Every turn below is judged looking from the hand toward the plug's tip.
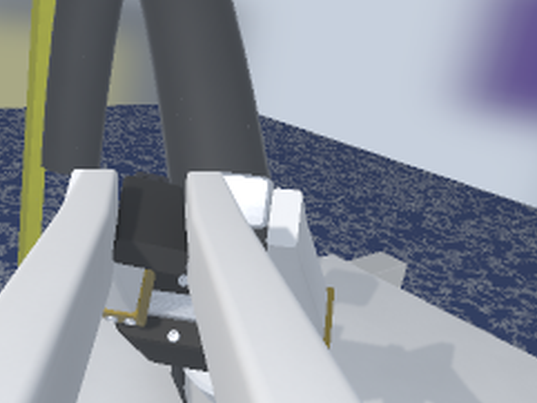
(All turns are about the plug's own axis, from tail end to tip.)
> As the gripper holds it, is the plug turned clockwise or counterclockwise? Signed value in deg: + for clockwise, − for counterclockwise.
11
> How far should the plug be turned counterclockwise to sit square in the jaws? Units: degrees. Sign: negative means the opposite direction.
11
